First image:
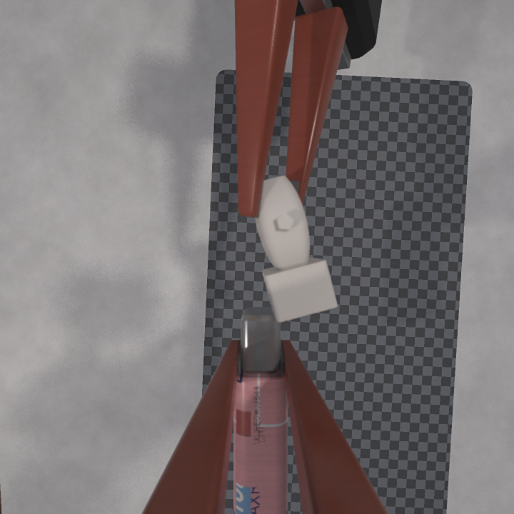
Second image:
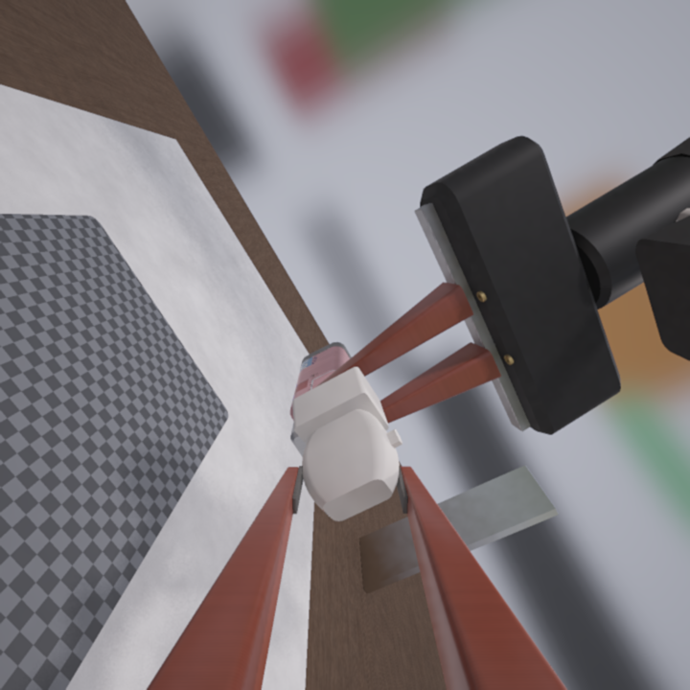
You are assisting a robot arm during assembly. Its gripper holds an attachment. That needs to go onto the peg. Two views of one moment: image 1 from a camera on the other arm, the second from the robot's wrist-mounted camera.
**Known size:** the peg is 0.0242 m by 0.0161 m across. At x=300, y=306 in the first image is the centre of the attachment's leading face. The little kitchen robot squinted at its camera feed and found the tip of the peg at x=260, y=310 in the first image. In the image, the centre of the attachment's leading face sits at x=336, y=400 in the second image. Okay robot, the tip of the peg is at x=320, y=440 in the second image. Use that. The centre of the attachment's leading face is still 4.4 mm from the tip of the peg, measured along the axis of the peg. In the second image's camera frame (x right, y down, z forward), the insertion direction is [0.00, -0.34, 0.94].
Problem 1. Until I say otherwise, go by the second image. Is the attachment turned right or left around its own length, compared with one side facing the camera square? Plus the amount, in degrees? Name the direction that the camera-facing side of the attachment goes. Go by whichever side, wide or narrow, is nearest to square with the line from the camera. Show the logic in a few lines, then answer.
Across its leading end, its midline runs from x=305, y=417 to x=369, y=383
Square to the camera, that would run from x=300, y=408 to x=372, y=392
So it's rolled about 19° left
So: left, 19 deg

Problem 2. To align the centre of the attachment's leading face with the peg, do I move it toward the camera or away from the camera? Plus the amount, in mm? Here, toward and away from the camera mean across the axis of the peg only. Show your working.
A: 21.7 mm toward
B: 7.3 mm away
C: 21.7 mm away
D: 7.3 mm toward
The second image: leading end at x=336, y=400, peg at x=320, y=440
The first image: leading end at x=300, y=306, peg at x=260, y=310
Let g be the gap along the axis, d the offset away from the second image's camera, and s the offset to the right in the second image
s ≈ 5.6 mm
In the second image it looks -16.0 mm out along the axis: 0.54 g + 0.84 d - 0.02 s = -16.0
In the first image it looks 1.5 mm out along the axis: 0.98 g + 0.09 d - 0.15 s = 1.5
Solving: g = 4.4 mm, d = -21.7 mm
So: C

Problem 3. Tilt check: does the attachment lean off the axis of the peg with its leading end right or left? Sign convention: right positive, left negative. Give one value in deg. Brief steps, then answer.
Leading end at x=336, y=400
30 mm back along its center line: x=348, y=456
If it were straight, that would be at x=335, y=442
The difference has a component of 14.5 px right
At about 2.96 px/mm, that's 14.5 / 2.96 = 4.9 mm
Its rear end leans asin(4.9 / 30) = 9° that way, so its leading end points left
So: -9

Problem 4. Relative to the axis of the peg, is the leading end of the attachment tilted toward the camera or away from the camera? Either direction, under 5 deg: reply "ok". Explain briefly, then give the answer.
Leading end at x=336, y=400
30 mm back along its center line: x=348, y=456
If it were straight, that would be at x=335, y=442
The difference has a component of 15.0 px away from the camera
At about 2.54 px/mm, that's 15.0 / 2.54 = 5.9 mm
Its rear end leans asin(5.9 / 30) = 11° that way, so its leading end points toward the camera
So: toward

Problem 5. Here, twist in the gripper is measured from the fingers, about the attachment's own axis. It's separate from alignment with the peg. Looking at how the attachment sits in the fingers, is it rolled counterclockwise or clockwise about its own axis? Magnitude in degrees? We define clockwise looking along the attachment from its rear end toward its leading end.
counterclockwise, 28 deg

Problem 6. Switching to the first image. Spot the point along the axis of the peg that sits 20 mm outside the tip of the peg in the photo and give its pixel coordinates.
x=260, y=264

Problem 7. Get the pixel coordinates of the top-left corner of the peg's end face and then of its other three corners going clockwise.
x=247, y=306, x=273, y=306, x=275, y=315, x=245, y=315

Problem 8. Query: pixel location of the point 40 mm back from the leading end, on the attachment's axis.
x=274, y=205

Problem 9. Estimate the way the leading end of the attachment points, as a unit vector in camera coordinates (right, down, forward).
[0.25, 0.97, 0.03]

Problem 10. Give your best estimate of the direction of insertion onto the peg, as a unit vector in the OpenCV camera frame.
[0.00, 1.00, 0.00]

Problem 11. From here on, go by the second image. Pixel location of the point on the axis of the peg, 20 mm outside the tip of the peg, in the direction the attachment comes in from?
x=317, y=468

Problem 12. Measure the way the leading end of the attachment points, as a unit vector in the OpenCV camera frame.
[-0.15, -0.52, 0.84]

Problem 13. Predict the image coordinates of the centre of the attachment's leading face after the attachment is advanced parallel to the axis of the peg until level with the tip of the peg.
x=336, y=395

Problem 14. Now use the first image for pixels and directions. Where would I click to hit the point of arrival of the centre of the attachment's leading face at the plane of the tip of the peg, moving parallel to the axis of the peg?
x=300, y=318

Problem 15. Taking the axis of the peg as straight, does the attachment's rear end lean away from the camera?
no
